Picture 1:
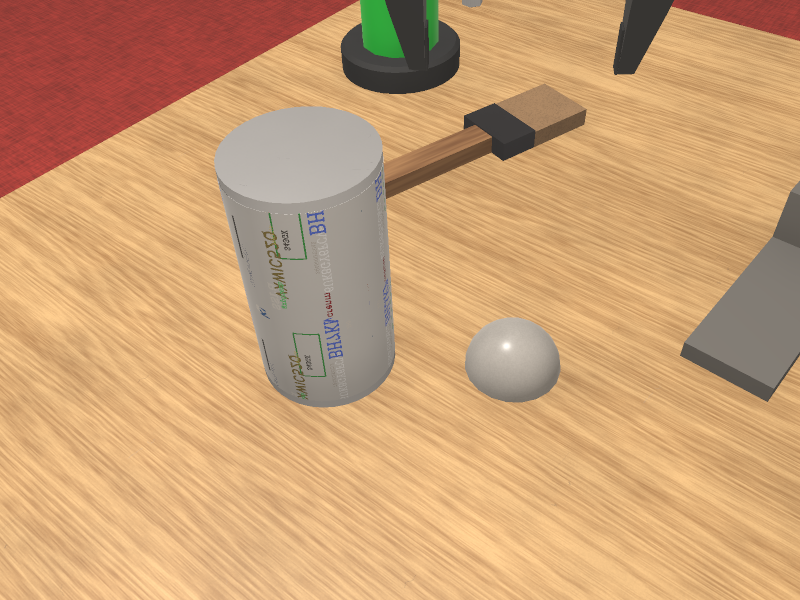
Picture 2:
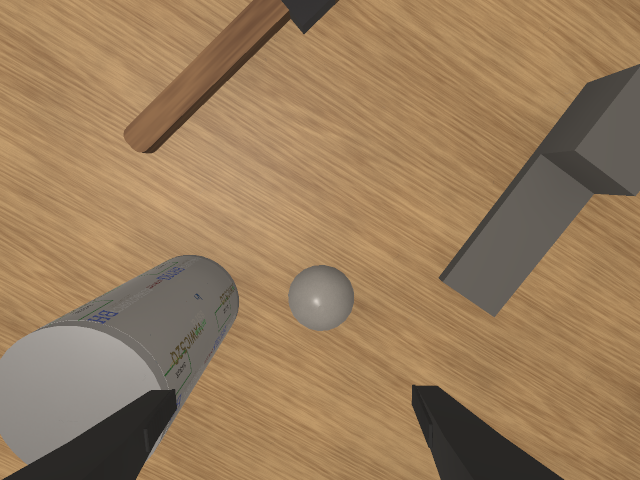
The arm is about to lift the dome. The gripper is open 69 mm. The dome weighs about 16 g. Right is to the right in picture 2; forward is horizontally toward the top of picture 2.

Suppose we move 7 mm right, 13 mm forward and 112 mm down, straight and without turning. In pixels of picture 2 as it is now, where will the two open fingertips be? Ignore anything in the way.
(261, 264) and (378, 261)

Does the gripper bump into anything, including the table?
No.

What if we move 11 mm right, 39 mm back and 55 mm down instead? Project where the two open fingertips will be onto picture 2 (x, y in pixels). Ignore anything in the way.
(253, 404) and (403, 401)

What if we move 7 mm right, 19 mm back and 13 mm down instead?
(216, 426) and (420, 423)
